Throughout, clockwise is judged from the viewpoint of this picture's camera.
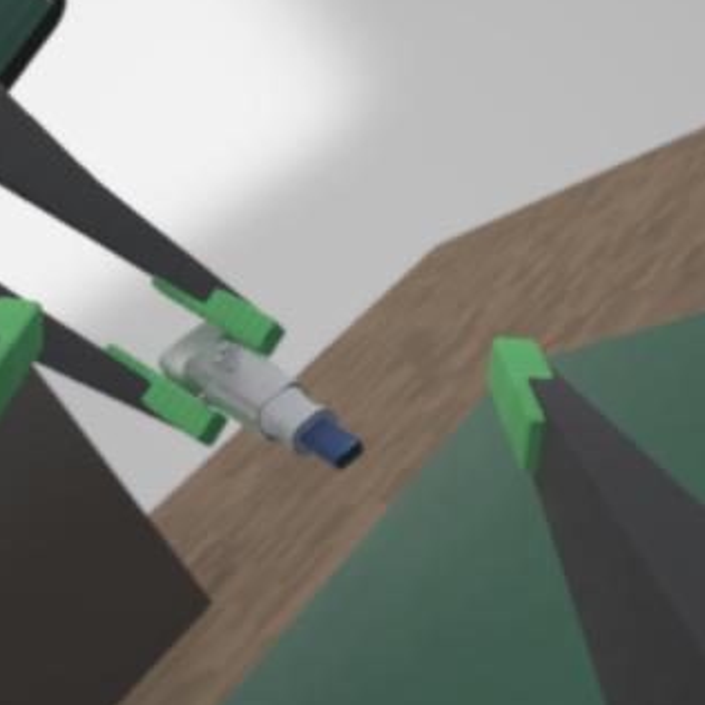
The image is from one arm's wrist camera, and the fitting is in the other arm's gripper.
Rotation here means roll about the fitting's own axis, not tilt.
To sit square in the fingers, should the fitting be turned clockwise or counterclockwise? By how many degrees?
counterclockwise, 22 degrees
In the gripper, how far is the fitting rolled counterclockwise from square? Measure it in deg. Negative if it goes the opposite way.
-22
